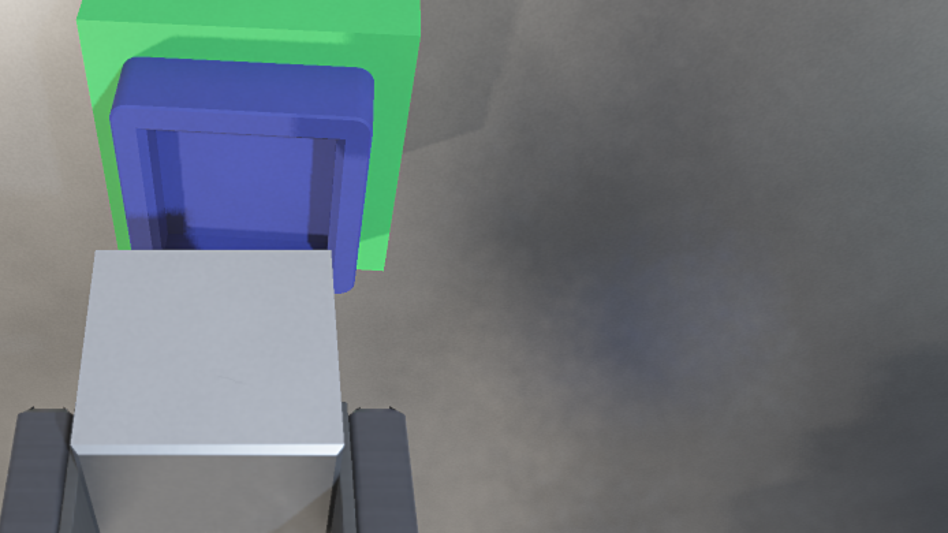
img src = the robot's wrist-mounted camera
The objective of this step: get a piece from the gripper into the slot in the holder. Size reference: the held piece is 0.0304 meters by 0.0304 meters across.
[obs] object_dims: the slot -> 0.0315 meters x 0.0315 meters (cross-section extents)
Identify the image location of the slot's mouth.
[241, 210]
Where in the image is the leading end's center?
[216, 321]
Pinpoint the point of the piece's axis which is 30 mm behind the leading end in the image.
[211, 506]
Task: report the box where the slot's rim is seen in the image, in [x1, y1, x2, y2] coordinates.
[145, 135, 336, 274]
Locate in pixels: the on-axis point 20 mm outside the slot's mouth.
[230, 296]
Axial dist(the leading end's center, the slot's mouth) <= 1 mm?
No
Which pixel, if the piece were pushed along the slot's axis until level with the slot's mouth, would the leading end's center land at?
[242, 142]
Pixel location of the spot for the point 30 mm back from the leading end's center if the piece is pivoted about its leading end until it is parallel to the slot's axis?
[190, 508]
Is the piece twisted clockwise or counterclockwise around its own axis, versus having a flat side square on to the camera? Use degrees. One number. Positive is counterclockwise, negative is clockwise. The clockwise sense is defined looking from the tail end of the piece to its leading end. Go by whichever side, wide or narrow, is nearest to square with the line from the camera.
3
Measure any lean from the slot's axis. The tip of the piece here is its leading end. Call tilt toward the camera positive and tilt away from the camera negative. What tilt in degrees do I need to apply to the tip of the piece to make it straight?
+2°
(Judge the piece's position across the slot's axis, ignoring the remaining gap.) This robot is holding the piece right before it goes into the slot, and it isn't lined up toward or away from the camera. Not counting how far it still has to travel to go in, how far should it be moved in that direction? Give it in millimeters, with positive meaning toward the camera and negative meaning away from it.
-15 mm
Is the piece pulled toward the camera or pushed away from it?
pulled
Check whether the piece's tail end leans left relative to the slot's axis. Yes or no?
No
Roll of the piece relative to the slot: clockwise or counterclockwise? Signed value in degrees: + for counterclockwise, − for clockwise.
-1
